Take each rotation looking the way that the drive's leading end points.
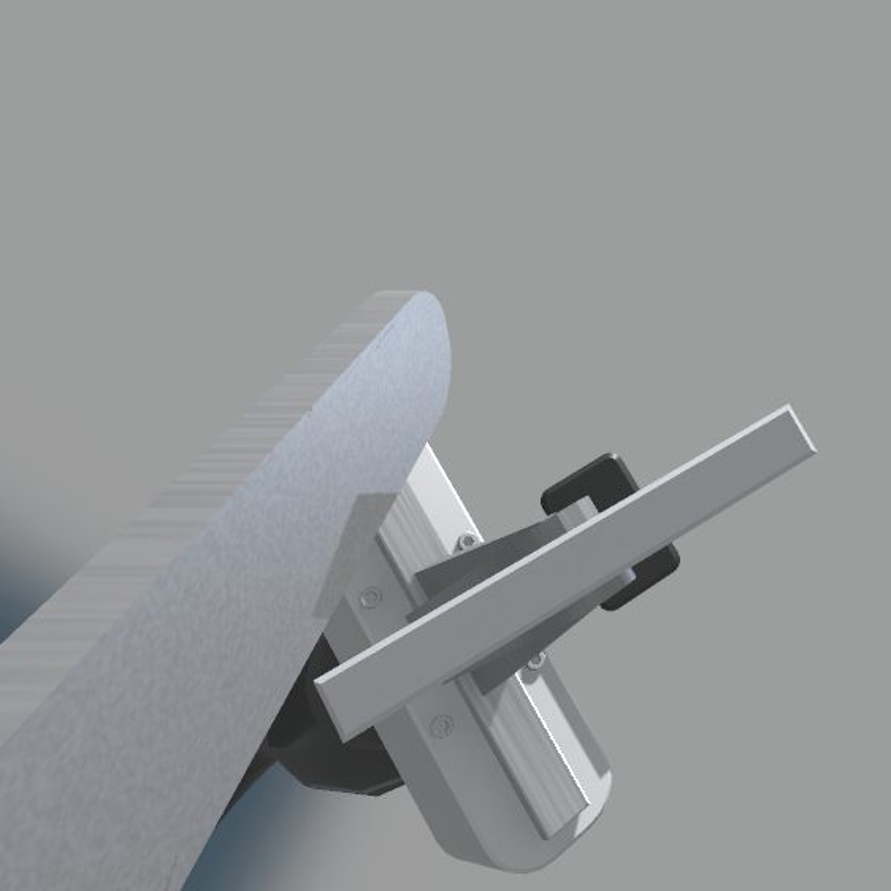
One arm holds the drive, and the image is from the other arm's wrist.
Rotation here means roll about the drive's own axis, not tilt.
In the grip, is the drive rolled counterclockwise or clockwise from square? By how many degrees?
2.0° counterclockwise
